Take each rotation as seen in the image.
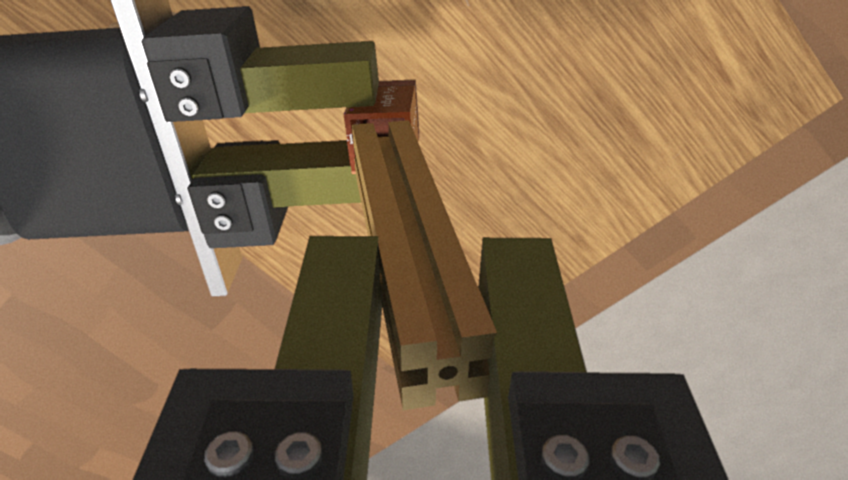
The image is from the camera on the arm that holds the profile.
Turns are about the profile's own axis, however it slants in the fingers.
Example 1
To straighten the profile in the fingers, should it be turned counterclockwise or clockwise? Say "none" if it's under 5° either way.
none
